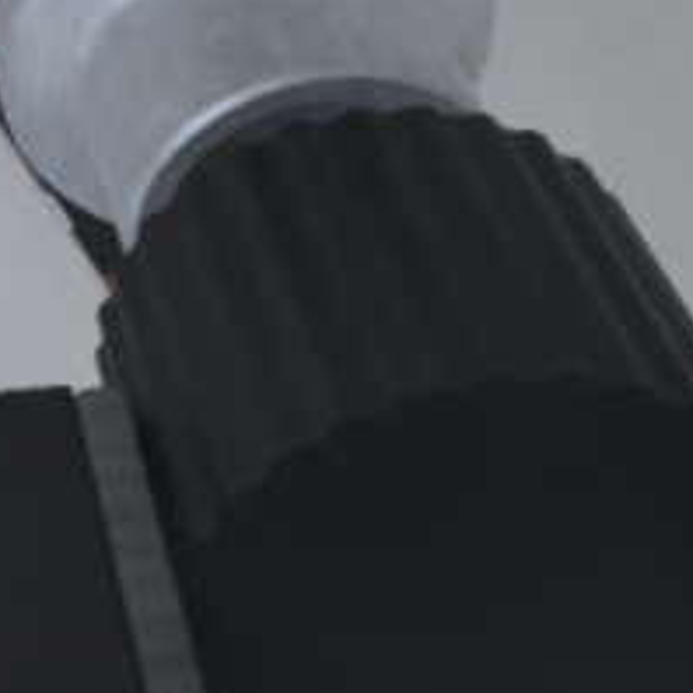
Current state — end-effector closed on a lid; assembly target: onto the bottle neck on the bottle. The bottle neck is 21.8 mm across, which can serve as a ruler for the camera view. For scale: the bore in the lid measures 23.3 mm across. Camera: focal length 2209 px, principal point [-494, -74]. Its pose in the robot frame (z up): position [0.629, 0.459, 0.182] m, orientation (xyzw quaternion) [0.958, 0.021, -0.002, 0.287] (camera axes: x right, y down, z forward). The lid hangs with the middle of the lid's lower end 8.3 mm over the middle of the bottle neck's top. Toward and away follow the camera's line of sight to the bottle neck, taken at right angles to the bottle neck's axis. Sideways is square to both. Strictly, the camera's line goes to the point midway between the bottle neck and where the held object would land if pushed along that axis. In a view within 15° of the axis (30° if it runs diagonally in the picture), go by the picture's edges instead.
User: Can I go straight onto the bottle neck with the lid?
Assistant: No. Tilt the lid's back end 4 deg away from the camera, pivoting on its leading end. Then push it straight on.
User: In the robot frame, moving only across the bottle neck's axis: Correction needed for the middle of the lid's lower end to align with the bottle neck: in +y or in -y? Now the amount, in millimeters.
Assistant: +y, 0.1 mm
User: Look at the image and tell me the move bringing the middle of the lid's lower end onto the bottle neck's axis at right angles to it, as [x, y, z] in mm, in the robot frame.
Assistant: [-0.1, 0.1, 0.0]
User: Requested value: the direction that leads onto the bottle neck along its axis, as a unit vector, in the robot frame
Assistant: [0.00, 0.00, -1.00]
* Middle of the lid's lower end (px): [364, 323]
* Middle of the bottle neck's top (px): [319, 221]
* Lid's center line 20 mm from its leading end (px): [486, 604]
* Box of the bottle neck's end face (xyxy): [134, 78, 506, 353]
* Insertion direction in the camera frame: [0.02, -0.55, 0.84]
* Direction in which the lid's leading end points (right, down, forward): [0.05, -0.50, 0.87]
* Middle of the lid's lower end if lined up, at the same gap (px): [363, 322]
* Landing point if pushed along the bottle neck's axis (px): [319, 222]
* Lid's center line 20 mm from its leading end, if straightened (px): [496, 623]
